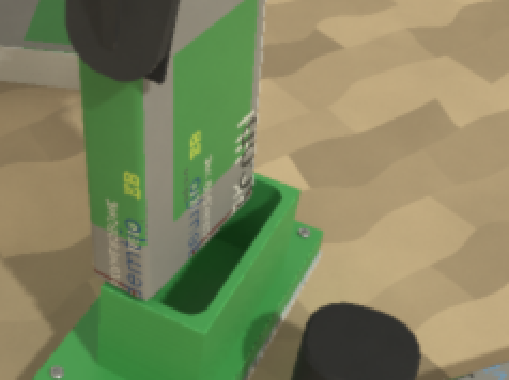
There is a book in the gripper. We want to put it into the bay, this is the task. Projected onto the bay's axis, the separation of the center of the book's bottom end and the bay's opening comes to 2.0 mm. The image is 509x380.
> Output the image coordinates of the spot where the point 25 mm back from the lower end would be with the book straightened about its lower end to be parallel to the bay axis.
[183, 167]

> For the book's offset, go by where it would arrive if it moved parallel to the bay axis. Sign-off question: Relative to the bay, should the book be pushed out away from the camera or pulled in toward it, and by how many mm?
Out away from the camera, 3 mm

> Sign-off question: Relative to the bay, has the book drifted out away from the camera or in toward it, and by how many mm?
In toward the camera, 3 mm

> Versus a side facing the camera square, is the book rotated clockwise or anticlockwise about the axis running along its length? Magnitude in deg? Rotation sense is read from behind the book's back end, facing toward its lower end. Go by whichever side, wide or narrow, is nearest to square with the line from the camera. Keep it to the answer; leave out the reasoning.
clockwise, 34 degrees

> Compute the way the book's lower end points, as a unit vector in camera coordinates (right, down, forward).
[0.07, 0.77, 0.63]

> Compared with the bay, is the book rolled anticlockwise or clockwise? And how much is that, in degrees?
clockwise, 7 degrees

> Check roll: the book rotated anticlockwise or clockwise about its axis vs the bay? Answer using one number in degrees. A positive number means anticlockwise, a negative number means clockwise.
-7

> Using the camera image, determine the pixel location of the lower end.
[175, 232]

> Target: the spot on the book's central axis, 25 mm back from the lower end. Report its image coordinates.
[176, 165]

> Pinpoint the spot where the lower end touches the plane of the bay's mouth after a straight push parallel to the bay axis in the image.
[175, 237]

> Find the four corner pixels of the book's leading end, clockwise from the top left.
[93, 274], [201, 172], [252, 193], [145, 301]

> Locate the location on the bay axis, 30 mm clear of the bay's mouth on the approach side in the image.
[218, 157]

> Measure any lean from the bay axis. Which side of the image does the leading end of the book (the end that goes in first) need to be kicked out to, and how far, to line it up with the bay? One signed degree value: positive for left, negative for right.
5°

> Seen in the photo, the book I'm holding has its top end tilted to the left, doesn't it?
Yes

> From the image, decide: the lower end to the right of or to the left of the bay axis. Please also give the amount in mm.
left, 9 mm

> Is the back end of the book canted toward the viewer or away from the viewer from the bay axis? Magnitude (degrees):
away, 1 degree

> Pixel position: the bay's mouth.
[206, 234]
